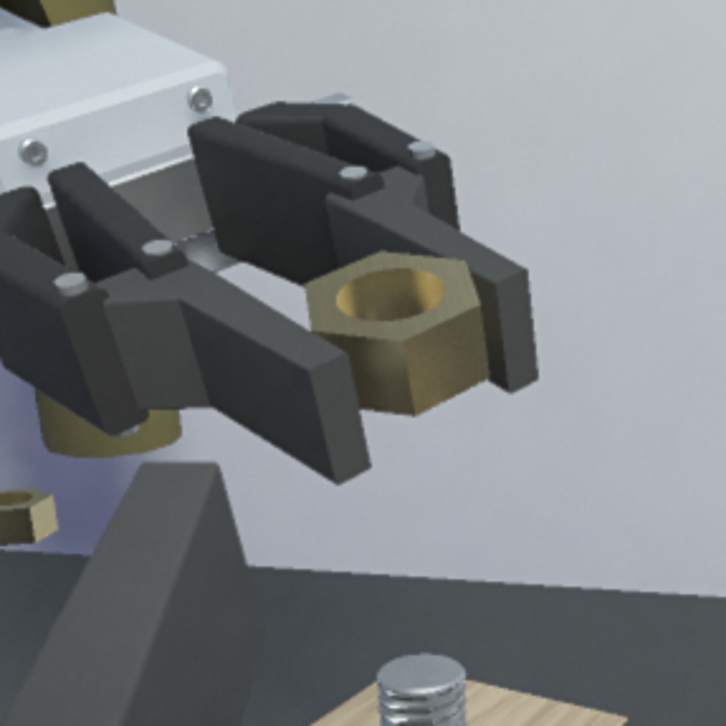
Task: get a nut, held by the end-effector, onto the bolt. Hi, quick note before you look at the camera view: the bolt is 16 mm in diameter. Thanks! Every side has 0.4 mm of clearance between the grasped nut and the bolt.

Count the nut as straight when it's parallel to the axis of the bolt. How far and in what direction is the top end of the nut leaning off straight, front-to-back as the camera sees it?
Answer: 19° toward the camera
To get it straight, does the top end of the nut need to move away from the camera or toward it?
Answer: Away
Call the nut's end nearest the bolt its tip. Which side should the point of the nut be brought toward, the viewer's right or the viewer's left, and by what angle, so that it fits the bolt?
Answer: The viewer's left, 6°
